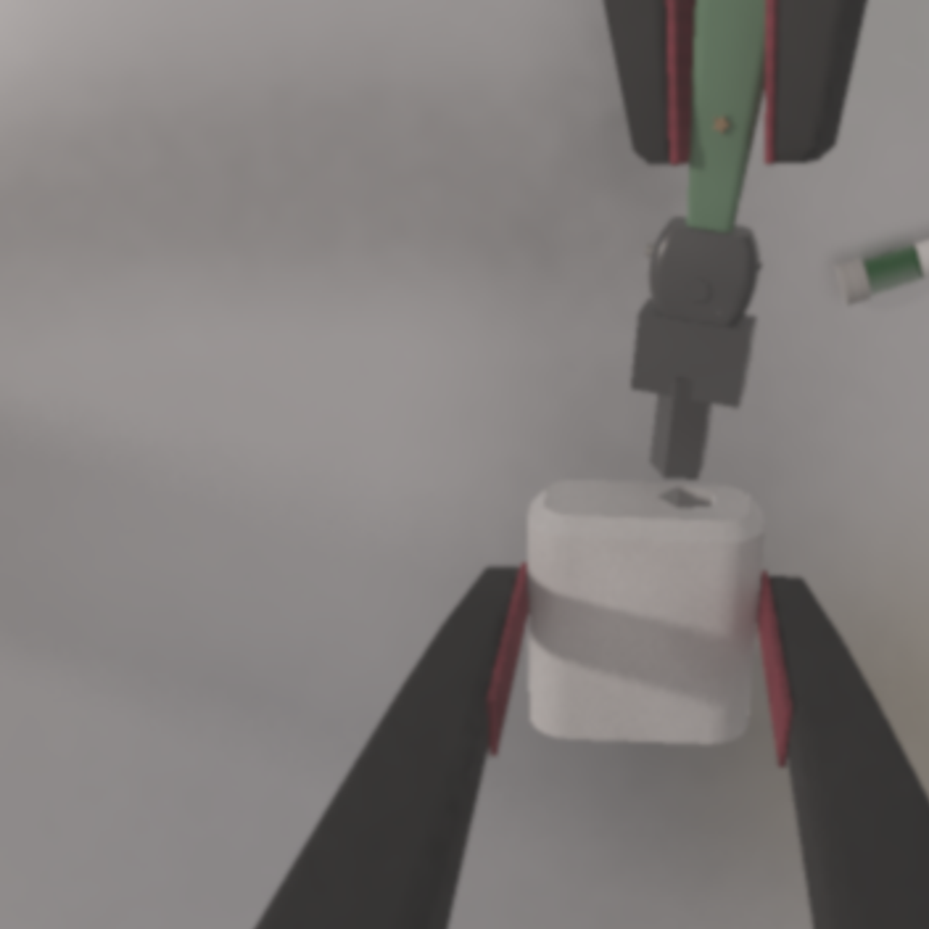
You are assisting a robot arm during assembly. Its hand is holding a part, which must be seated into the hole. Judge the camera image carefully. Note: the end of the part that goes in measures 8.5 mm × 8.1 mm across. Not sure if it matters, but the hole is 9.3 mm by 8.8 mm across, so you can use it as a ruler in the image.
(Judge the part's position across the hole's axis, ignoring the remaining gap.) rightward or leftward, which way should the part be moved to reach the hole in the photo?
rightward

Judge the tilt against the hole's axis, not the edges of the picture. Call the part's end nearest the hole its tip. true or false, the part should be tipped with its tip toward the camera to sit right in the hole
true

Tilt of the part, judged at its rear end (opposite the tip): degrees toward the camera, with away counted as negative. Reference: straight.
5.5°

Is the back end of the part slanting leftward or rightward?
It slants rightward.

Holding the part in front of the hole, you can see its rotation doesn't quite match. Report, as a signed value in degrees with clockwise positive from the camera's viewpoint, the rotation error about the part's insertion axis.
+10.7 degrees

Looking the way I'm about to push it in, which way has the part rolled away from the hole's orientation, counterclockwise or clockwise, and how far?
Clockwise, 10.7°.
